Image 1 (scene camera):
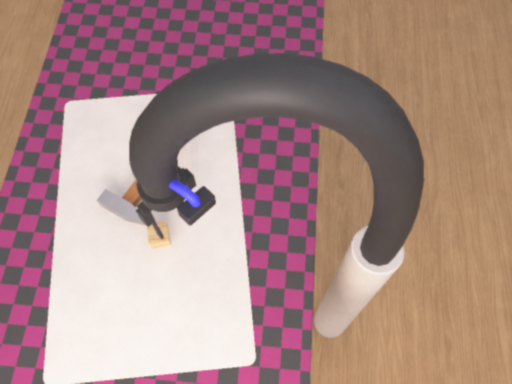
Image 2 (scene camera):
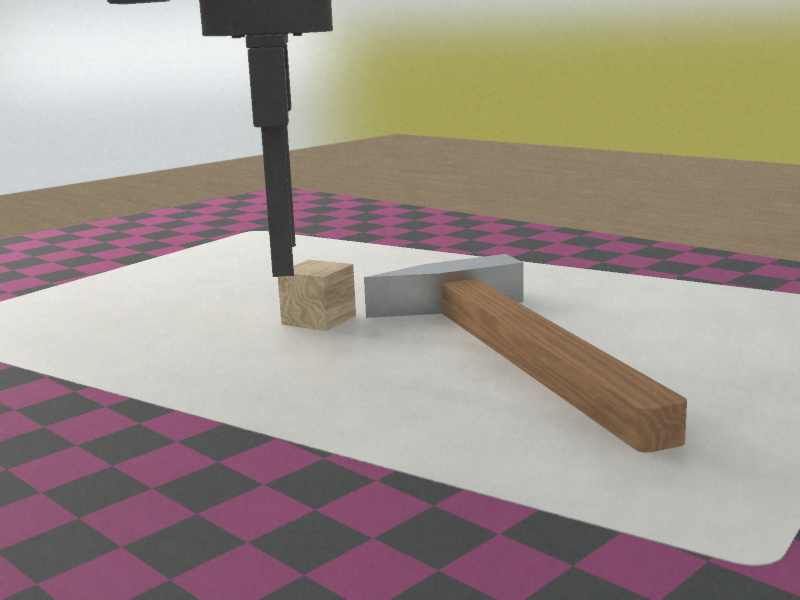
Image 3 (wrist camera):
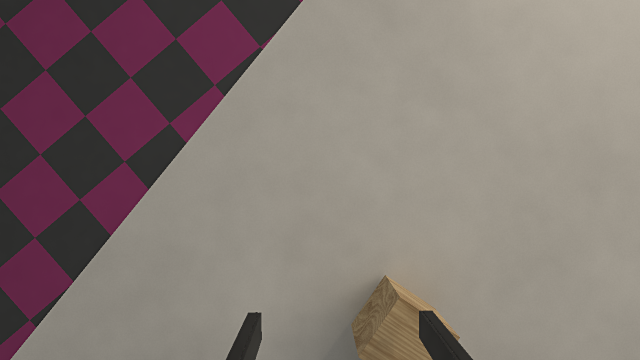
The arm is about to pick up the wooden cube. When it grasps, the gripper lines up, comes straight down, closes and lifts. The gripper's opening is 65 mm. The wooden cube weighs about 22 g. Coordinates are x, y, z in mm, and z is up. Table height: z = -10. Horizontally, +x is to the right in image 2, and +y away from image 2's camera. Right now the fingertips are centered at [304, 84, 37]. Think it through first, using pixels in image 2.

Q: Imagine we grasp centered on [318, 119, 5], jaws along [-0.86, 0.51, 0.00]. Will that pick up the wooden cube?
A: Open fingertips: [276, 291] and [362, 302]
Their height above the table: 15 mm
Way in: clear.
The fingers overlap it by 19 mm from their tips.
Width at the pads: 33 mm
Once gripped, the pads press on it head-on.
Weight: about 22 g
Center of mass: [317, 294], 1 mm horizontally from the middle of where it's gripped
The pads can hold that.
Answer: Yes
